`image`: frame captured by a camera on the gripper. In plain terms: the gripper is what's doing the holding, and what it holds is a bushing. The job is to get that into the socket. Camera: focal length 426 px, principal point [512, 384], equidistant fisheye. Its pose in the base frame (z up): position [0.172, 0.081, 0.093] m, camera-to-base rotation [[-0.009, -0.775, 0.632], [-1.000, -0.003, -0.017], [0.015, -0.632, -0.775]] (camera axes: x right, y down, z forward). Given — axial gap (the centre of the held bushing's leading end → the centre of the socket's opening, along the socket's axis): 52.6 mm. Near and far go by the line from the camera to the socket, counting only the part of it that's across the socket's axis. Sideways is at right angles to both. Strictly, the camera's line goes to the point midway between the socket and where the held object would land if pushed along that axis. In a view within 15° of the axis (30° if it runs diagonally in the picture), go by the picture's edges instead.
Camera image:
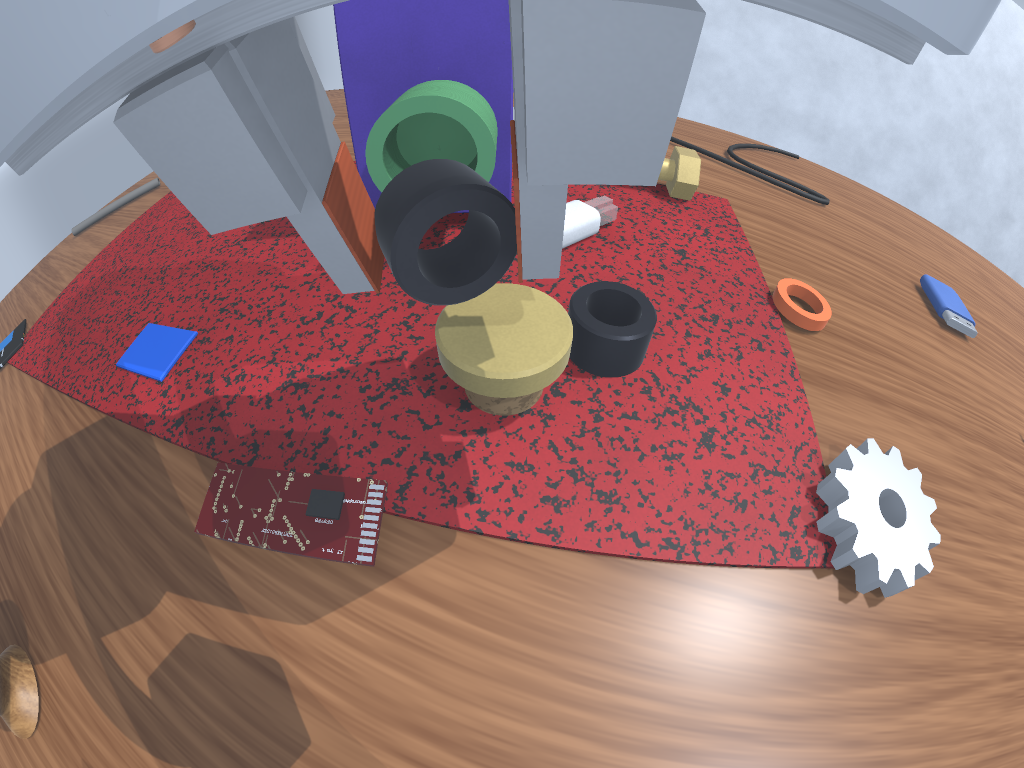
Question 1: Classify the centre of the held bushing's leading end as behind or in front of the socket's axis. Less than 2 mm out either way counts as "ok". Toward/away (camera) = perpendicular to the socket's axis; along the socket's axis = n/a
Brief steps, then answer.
Leading end at [433, 215], socket at [429, 157]
Gap along the axis ≈ 52.6 mm
Pushed straight in, it lands at [457, 140]
Its miss has a component of 25.5 px toward the viewer
Scale that way ≈ 2.85 px/mm
Offset = 25.5 / 2.85 = 8.9 mm
=> in front
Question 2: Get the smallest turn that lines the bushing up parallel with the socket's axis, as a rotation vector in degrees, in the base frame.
[0, -1, -26]
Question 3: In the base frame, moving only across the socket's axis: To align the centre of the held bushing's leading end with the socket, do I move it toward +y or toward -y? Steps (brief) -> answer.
Move to the right ≈ -6.3 mm, along [0.00, -0.92, -0.40]
Move away from the viewer ≈ 8.9 mm, along [0.00, 0.40, -0.92]
y: -6.3 × -0.92 + 8.9 × 0.4 = 9.4 mm
=> +y
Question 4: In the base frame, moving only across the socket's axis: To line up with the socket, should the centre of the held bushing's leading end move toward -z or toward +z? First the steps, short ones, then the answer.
Move to the right ≈ -6.3 mm, along [0.00, -0.92, -0.40]
Move away from the viewer ≈ 8.9 mm, along [0.00, 0.40, -0.92]
z: -6.3 × -0.4 + 8.9 × -0.92 = -5.7 mm
=> -z
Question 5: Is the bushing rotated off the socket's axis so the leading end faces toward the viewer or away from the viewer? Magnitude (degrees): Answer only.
away, 12°
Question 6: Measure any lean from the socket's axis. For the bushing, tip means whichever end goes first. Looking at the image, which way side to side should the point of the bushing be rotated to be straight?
Right
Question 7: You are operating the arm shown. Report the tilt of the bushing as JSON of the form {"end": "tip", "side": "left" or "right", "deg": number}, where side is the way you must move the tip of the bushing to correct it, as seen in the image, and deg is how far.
{"end": "tip", "side": "right", "deg": 23}
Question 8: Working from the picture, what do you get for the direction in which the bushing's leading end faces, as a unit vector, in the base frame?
[0.90, 0.44, -0.02]
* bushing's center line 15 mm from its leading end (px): [457, 247]
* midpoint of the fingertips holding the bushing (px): [448, 257]
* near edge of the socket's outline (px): [445, 115]
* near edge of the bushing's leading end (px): [450, 159]
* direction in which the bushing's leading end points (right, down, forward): [-0.44, -0.69, 0.57]
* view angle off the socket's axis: 22°
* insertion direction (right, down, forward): [-0.01, -0.78, 0.63]
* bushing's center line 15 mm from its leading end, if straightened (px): [422, 254]
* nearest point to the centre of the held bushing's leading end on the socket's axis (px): [394, 240]
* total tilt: 26°
